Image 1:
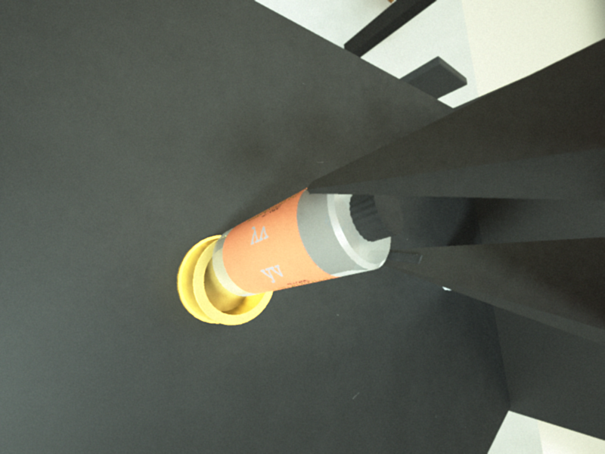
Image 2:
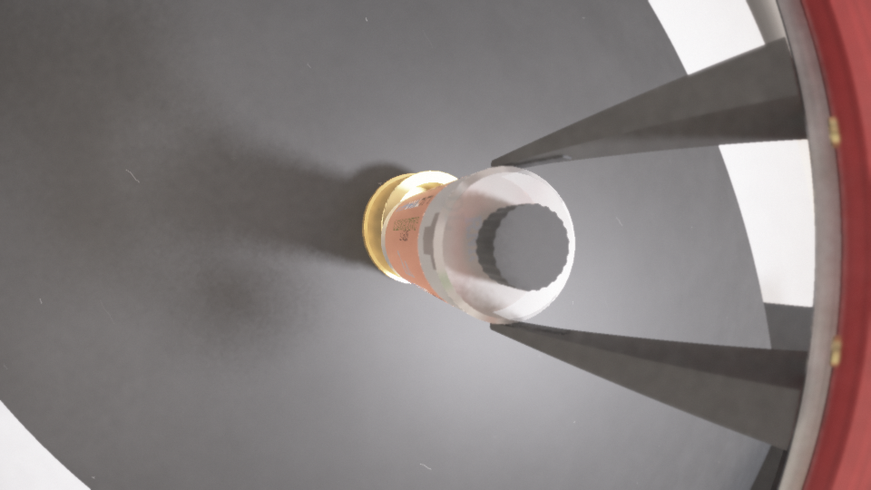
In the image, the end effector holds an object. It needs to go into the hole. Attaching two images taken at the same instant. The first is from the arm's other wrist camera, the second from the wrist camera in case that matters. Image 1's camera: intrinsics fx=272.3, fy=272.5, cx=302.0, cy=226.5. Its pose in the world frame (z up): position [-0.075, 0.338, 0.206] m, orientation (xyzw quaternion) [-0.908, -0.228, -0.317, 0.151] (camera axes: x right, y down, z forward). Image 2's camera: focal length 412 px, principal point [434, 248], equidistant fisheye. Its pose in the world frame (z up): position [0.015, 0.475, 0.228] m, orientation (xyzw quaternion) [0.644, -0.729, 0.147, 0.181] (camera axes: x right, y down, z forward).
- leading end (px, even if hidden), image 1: [242, 261]
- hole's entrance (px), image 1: [238, 278]
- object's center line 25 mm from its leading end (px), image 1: [264, 253]
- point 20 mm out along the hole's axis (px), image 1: [253, 278]
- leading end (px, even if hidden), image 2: [425, 239]
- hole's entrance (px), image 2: [435, 227]
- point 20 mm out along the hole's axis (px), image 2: [453, 226]
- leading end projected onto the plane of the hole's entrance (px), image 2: [419, 239]
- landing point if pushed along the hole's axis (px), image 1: [238, 261]
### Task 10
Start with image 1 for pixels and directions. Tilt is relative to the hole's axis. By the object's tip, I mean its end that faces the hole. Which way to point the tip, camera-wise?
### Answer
Away from the camera.
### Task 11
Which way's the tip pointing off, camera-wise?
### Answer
Toward the camera.
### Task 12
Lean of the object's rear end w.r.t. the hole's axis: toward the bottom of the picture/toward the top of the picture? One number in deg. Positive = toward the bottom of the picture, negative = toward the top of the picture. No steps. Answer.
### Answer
-10
